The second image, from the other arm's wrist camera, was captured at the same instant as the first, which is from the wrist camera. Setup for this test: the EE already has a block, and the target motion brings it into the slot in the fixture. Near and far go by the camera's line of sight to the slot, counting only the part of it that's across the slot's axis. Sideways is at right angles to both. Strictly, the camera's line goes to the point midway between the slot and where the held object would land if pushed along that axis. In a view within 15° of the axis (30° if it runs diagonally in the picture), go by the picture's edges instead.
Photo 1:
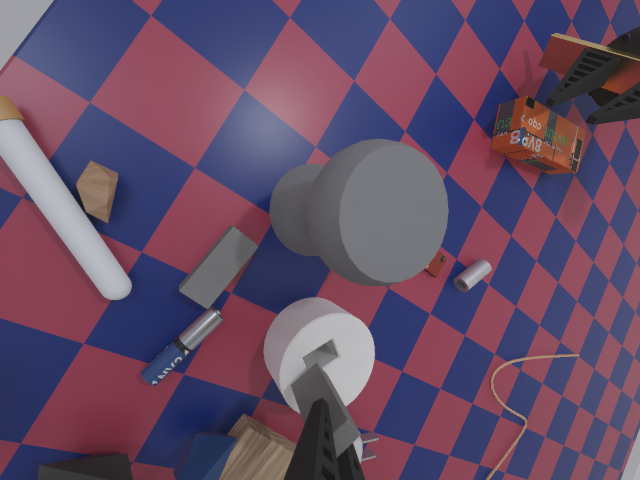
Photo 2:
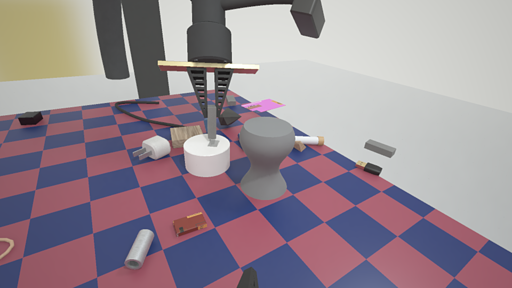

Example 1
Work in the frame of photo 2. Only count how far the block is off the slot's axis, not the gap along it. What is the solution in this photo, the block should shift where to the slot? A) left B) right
B
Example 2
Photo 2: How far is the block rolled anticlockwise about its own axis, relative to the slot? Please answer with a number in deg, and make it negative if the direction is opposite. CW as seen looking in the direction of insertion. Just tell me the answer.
16
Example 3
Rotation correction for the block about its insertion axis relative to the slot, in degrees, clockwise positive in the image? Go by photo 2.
+16
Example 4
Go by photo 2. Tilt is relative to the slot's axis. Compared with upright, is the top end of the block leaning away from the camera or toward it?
away
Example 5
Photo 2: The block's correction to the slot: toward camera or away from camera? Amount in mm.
Toward camera, 12 mm.
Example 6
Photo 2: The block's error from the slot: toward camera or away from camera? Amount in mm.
Away from camera, 12 mm.
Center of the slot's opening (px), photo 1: [321, 357]
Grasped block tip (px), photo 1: [309, 379]
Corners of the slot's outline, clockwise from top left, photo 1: [302, 358], [332, 339], [339, 357], [310, 376]
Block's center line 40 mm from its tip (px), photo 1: [337, 441]
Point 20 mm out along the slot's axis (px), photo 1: [339, 377]
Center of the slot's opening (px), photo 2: [213, 142]
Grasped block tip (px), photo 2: [211, 136]
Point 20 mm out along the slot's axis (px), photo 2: [213, 128]
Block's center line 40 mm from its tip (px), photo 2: [211, 106]
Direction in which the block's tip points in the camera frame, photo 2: [-0.05, 0.94, 0.35]
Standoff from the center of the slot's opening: 0.003 m
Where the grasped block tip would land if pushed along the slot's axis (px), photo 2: [212, 138]
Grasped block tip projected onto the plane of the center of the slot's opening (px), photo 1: [306, 376]
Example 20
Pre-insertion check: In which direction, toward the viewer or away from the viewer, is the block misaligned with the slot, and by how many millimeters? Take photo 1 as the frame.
Away from the viewer, 2 mm
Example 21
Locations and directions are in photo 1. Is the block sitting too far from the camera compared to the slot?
Yes
